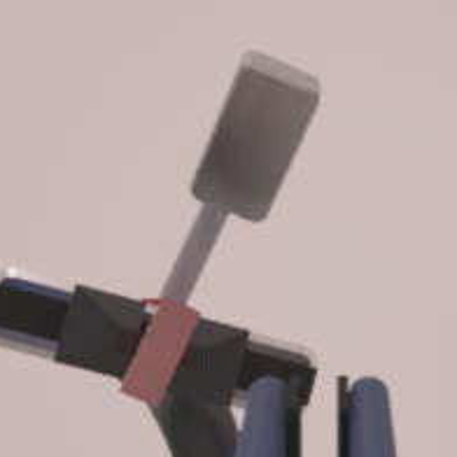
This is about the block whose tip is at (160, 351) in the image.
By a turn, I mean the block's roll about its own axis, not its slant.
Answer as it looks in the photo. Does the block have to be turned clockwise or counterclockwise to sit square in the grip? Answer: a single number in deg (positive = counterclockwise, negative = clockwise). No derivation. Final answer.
9.6

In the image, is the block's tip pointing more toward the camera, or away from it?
toward
